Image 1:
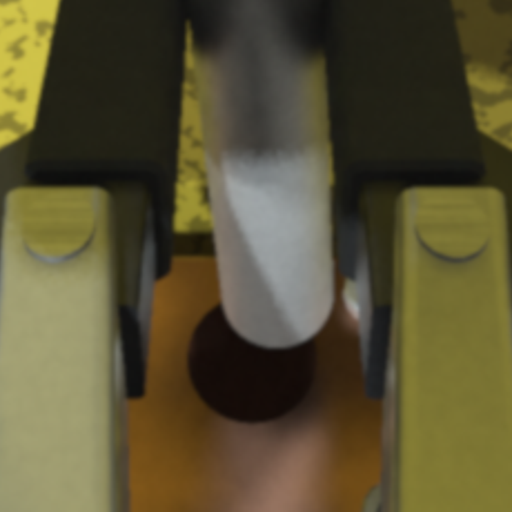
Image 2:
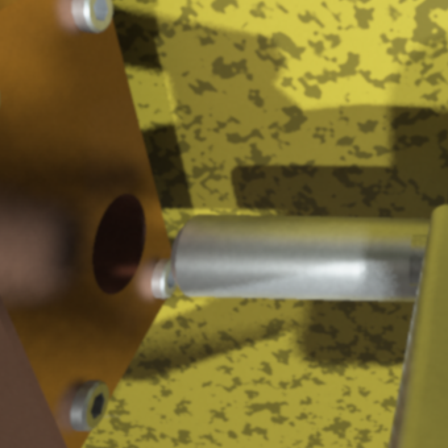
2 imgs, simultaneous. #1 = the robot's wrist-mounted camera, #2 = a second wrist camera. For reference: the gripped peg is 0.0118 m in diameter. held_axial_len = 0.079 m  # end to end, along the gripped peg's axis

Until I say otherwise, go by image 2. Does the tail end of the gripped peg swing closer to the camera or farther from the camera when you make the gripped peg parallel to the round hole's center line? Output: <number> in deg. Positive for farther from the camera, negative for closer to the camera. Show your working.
Tip at [186, 254]
30 mm back along its center line: [386, 258]
If it were straight, that would be at [388, 264]
The difference has a component of 1.4 px closer to the camera
At about 0.93 px/mm, that's 1.4 / 0.93 = 1.5 mm
Its tail end leans asin(1.5 / 30) = 3° that way, so its tip points farther from the camera
=> 3

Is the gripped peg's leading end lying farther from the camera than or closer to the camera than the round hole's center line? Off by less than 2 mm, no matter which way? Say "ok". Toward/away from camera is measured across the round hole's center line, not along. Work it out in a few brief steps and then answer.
Image 2: tip at [186, 254], round hole at [121, 243]
Image 1: tip at [278, 299], round hole at [252, 356]
Let g be the gap along the axis, d the offset away from image 2's camera, and s the offset downward in image 2
s ≈ 1.1 mm
In image 2 it looks 8.8 mm out along the axis: 0.89 g + 0.46 d = 8.8
In image 1 it looks 2.8 mm across the axis (right is positive): 0.7 d + 0.72 s = 2.8
Solving: g = 8.4 mm, d = 2.9 mm
=> farther

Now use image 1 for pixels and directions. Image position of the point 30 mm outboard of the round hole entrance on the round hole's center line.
[251, 179]

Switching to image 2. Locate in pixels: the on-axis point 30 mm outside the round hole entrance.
[328, 253]

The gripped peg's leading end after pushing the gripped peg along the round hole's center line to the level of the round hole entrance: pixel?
[129, 251]

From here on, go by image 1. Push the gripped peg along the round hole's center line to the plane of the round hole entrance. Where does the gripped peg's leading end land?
[277, 344]

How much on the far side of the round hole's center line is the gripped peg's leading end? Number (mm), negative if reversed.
1.3

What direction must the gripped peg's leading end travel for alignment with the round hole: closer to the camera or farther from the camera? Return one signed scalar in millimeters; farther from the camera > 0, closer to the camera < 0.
-1.3
